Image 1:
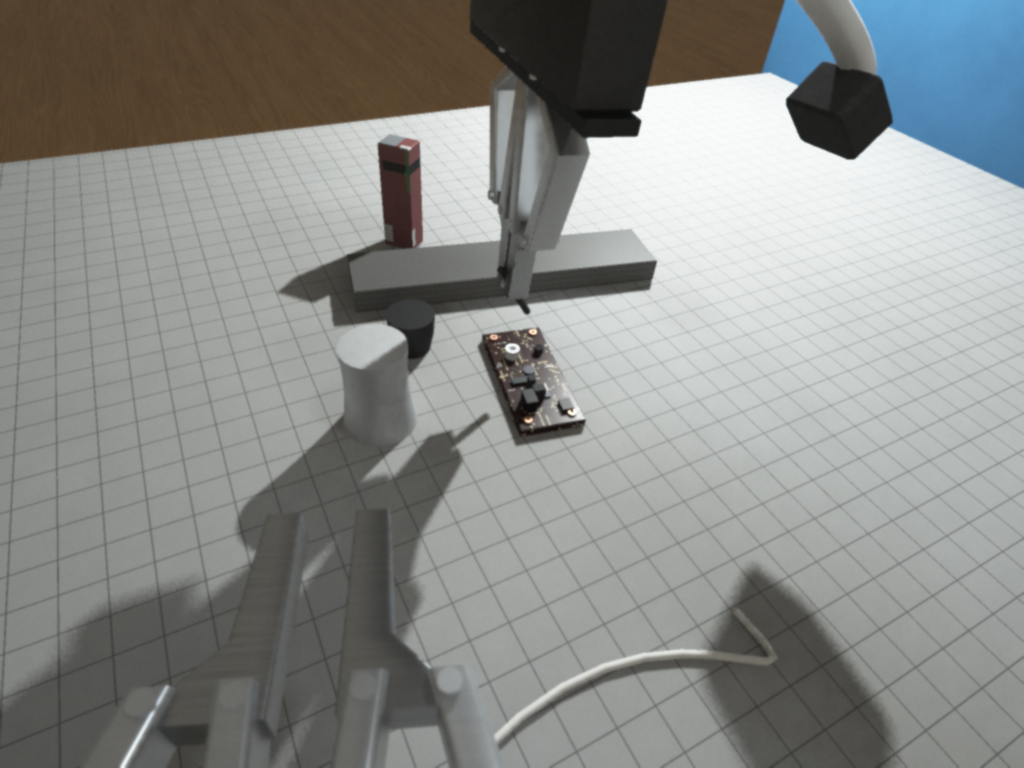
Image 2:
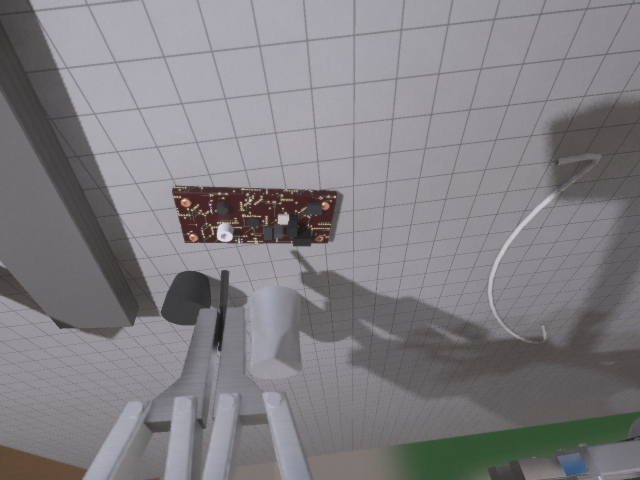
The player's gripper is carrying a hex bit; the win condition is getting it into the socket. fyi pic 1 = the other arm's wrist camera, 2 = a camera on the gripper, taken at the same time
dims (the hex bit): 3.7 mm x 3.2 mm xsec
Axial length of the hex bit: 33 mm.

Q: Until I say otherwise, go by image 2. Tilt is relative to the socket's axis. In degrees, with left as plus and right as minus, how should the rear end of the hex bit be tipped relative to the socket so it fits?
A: +4°

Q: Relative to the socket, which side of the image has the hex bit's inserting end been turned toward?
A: Left

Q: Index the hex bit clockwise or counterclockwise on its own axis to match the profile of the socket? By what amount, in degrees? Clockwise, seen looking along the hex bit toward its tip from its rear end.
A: Unclear from this view: probably between 20 deg clockwise and 15 deg counterclockwise. I'd look again from closer, or from another side.

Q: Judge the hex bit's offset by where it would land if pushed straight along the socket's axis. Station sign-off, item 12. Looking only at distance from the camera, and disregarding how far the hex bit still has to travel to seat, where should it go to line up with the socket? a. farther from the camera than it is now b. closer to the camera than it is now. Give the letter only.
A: a

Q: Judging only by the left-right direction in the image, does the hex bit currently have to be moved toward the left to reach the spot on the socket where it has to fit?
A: Yes

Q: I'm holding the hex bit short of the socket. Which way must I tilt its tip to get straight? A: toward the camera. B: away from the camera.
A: B

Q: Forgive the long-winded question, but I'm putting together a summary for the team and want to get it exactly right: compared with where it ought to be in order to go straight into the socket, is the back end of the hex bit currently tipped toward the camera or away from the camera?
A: Away
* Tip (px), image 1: (527, 312)
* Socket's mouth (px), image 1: (512, 348)
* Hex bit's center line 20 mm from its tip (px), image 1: (511, 286)
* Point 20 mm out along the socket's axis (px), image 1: (515, 319)
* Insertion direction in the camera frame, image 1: [-0.07, 0.72, 0.69]
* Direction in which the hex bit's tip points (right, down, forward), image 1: [0.42, 0.55, 0.72]
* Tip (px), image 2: (225, 270)
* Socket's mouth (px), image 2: (224, 236)
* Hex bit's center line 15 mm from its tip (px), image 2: (224, 305)
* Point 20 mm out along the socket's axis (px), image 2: (220, 268)
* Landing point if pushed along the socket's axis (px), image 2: (229, 228)
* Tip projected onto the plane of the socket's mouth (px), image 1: (523, 350)
